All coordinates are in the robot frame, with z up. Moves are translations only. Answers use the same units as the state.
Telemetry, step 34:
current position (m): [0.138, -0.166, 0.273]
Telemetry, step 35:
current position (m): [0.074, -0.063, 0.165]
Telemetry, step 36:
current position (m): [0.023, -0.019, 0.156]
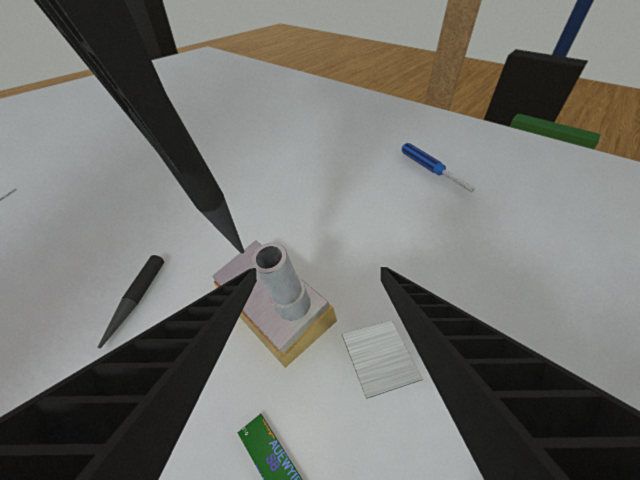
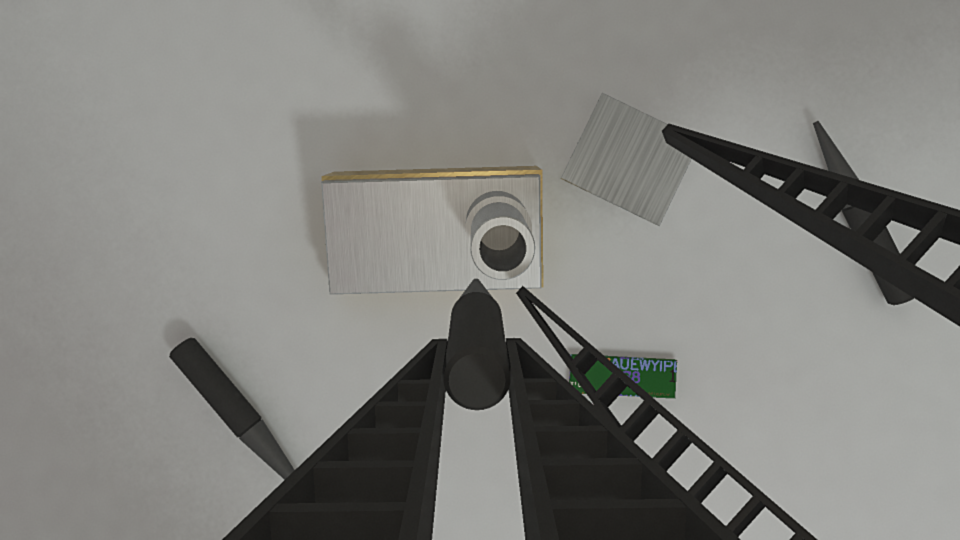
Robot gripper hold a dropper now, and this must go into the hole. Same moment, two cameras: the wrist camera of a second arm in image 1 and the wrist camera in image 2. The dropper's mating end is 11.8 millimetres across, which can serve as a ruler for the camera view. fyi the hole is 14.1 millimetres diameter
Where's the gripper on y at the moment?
-0.019 m
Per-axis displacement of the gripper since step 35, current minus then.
[-0.051, 0.044, -0.009]
